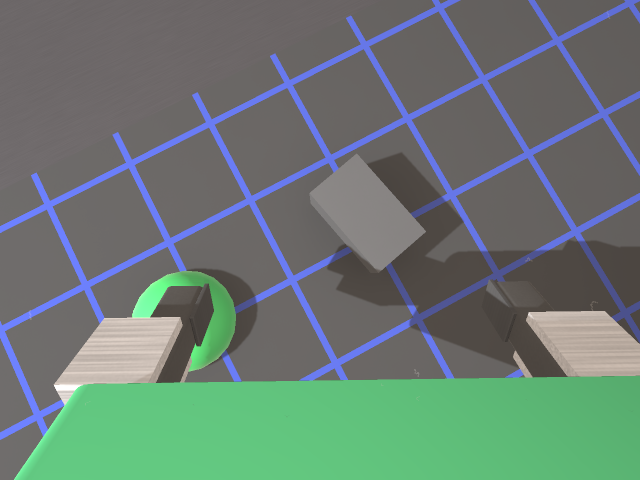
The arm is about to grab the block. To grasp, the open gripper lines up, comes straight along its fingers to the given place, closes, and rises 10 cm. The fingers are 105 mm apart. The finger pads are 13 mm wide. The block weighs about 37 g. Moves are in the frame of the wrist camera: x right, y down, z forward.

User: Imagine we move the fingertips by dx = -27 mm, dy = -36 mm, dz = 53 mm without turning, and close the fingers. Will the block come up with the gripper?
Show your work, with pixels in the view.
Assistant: Open fingertips: (190, 213) and (387, 210)
Their height above the table: 10 mm
Way in: a finger hits the block at (397, 243).
Answer: No

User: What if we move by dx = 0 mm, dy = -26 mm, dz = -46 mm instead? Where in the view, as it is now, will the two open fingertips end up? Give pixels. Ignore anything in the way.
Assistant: (157, 224) and (566, 219)

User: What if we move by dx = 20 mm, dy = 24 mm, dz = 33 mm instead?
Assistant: (274, 336) and (494, 333)

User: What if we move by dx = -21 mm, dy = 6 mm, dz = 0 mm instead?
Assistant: (158, 312) and (431, 308)

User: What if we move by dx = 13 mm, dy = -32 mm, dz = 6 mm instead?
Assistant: (248, 214) and (510, 210)

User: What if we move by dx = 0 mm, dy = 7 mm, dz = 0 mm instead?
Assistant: (211, 314) and (484, 310)
